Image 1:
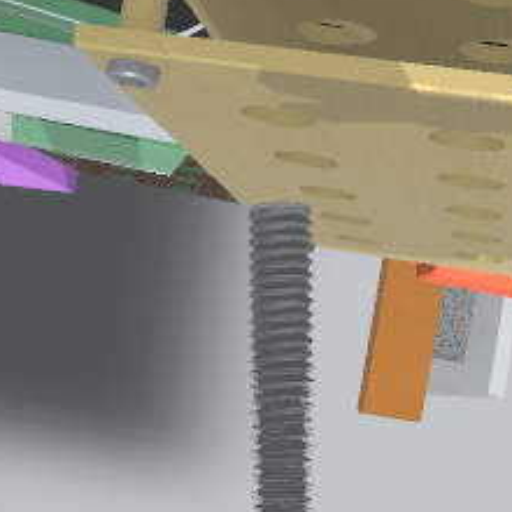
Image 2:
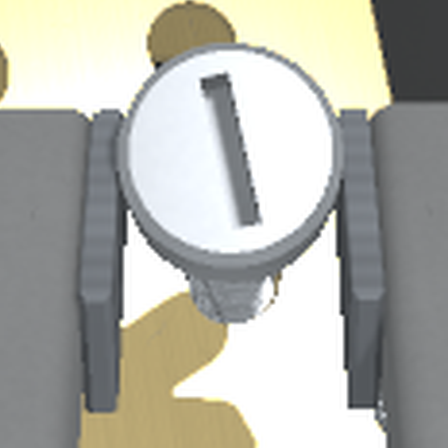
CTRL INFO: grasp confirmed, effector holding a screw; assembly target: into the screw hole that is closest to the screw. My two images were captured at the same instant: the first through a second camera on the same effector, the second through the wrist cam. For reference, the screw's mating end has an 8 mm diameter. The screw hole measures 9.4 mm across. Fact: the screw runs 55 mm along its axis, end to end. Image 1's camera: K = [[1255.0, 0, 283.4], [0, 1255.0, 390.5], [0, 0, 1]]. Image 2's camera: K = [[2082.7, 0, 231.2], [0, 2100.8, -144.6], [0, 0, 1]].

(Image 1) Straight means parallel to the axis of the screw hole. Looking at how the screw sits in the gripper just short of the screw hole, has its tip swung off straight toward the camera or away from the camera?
Its tip has swung 3° away from the camera.

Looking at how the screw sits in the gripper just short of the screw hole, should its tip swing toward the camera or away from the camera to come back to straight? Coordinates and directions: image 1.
Its tip should swing 3° toward the camera.

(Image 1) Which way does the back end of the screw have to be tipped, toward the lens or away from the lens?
Away from the lens

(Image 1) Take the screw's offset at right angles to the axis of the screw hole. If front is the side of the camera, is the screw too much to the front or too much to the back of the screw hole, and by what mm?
Too much to the front, 3.3 mm.

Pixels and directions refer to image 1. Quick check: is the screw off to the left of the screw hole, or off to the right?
It's off to the right.

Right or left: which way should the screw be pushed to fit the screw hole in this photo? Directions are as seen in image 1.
It should be pushed to the left.

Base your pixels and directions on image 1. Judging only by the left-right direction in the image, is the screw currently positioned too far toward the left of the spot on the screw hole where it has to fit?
No

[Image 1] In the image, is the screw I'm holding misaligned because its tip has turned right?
No
